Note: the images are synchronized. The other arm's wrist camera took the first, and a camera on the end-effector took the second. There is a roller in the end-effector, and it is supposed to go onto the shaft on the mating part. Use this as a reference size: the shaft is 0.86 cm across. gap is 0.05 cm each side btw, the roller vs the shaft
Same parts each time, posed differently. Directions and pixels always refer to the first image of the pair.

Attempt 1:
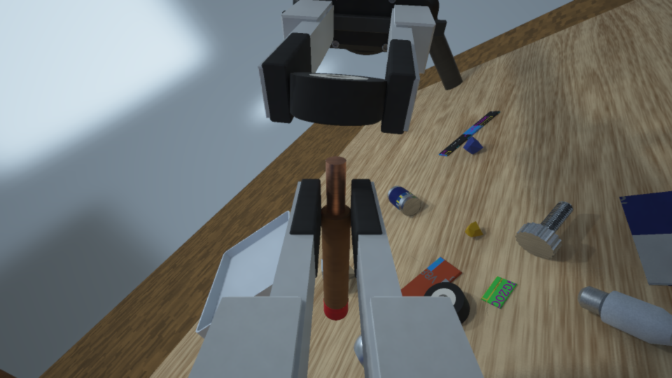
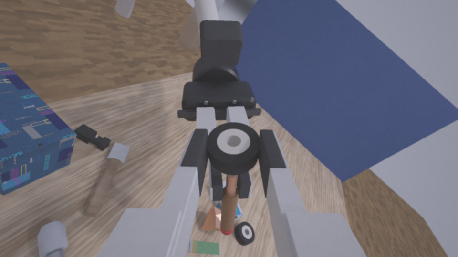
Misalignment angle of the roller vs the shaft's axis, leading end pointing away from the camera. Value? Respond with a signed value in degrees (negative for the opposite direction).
-5
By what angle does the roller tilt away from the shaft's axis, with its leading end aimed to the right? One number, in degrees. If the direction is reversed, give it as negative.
-4
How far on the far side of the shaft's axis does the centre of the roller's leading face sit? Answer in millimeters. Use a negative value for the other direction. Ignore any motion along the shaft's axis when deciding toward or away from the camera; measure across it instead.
-2.2
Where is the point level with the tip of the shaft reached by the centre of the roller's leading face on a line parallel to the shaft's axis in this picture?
(336, 162)

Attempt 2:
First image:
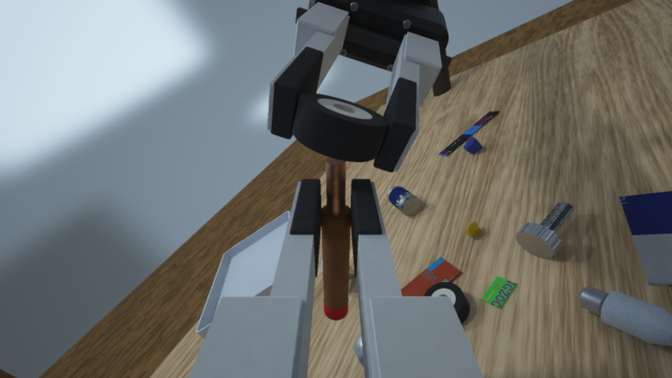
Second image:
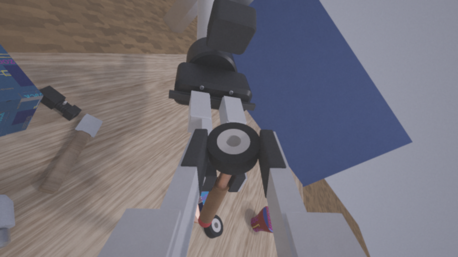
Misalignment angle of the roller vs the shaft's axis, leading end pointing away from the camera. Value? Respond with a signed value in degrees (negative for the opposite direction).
-2
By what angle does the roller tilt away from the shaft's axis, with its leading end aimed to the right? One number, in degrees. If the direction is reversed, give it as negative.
-16
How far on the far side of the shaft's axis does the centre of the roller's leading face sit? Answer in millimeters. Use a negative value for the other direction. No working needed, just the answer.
-2.9
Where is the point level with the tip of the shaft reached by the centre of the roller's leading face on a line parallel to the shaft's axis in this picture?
(334, 163)

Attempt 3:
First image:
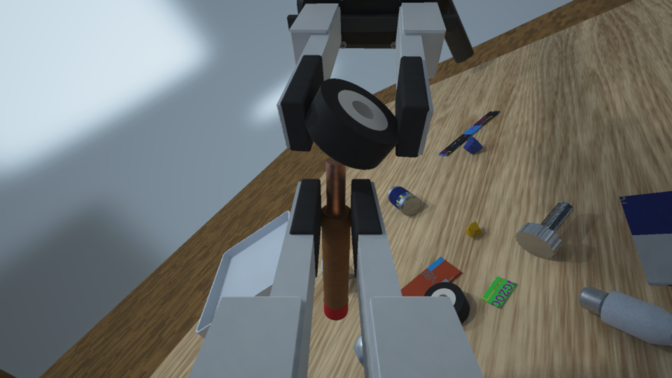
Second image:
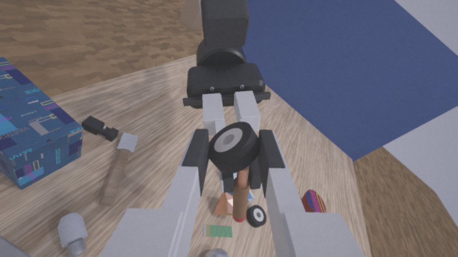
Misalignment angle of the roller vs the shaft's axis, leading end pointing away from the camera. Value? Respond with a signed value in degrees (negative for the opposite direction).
+16
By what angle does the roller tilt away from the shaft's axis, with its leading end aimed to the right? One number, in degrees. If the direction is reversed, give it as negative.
-29
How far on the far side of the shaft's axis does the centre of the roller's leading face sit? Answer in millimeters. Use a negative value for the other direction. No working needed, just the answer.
-2.8
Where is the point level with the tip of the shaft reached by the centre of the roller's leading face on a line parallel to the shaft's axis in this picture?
(343, 163)

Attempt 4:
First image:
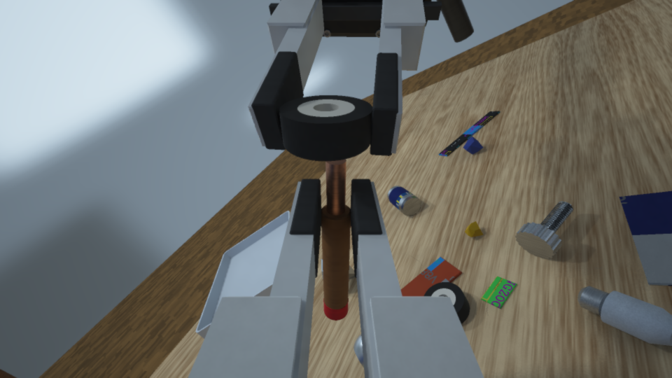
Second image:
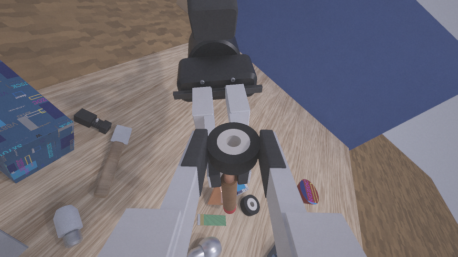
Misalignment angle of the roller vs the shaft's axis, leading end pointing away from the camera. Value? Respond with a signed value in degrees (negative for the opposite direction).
+3
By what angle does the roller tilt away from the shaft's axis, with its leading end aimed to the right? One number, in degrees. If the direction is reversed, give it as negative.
+1
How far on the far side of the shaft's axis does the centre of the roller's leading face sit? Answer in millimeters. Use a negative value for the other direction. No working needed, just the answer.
-1.7
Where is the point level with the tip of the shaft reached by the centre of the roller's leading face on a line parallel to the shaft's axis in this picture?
(327, 162)

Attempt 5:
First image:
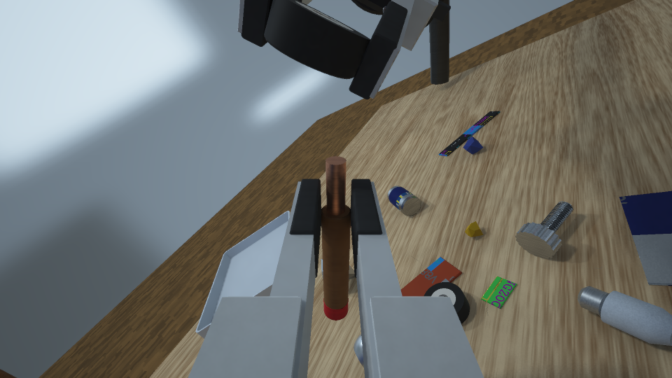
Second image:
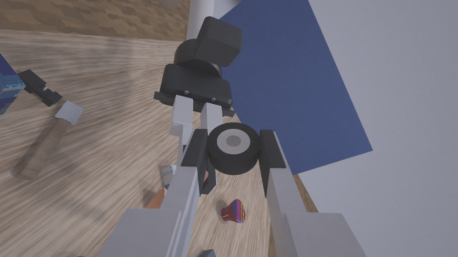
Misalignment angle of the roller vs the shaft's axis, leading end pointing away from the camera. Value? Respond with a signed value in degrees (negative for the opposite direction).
+4
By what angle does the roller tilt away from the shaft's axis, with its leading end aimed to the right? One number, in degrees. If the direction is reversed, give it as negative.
-24
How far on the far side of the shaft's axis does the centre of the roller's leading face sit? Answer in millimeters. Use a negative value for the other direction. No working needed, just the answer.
+4.7
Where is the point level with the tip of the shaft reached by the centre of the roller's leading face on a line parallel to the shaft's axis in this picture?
(314, 156)
